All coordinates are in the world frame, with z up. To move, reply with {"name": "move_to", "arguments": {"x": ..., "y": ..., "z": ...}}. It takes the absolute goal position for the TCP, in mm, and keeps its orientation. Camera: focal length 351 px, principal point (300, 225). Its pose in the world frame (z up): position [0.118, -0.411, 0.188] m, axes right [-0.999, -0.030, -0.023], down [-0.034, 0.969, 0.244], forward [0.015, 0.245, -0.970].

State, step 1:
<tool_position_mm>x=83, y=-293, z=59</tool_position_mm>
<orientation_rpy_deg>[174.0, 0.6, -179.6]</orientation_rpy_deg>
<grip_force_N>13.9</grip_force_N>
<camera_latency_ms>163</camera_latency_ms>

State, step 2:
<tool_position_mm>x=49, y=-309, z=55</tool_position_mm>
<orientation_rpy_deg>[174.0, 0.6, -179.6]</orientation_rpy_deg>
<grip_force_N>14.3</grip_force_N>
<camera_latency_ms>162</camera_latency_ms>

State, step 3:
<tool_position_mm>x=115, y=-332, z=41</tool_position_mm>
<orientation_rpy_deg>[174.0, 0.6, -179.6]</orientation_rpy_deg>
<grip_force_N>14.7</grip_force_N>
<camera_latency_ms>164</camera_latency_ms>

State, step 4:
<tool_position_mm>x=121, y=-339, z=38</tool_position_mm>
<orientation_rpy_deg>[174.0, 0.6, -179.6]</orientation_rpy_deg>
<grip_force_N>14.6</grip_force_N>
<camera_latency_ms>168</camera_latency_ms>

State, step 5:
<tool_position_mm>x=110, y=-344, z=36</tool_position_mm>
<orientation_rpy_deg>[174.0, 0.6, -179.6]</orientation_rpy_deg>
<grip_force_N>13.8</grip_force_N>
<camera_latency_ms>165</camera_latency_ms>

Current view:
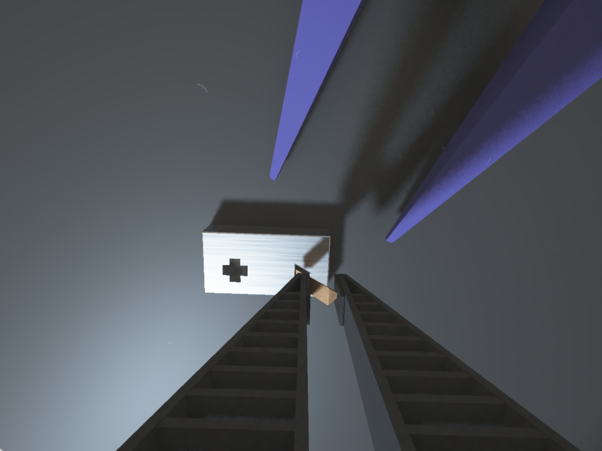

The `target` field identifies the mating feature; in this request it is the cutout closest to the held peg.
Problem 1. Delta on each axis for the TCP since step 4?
x=-11, y=-5, z=-2

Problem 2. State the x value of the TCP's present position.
110
